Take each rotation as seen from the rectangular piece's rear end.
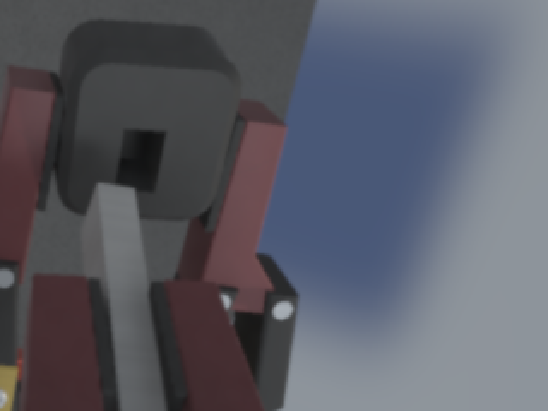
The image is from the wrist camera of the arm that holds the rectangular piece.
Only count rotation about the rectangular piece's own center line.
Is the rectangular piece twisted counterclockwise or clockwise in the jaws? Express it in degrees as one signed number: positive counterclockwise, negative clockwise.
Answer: -7

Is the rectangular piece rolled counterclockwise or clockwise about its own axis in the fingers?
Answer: Clockwise
